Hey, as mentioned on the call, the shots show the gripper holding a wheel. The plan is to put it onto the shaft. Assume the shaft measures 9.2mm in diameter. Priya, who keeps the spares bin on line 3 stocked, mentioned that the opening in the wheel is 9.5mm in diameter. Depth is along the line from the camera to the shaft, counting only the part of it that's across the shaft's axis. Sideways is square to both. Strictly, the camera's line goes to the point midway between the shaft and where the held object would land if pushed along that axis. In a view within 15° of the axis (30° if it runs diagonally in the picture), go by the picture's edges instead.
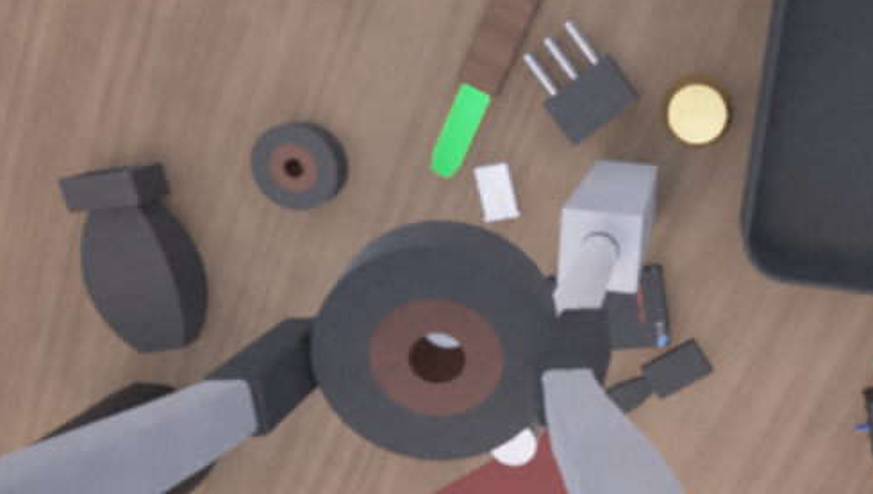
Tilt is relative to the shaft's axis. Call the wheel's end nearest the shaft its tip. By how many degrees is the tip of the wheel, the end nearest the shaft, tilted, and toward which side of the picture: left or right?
9° to the left
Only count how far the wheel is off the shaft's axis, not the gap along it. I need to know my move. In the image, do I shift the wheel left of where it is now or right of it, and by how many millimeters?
Right of it, 22 mm
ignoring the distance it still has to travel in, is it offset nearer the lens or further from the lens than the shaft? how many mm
nearer the lens, 18 mm
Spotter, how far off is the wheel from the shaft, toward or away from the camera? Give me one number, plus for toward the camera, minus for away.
+18 mm
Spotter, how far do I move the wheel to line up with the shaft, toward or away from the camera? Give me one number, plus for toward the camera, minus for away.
-18 mm
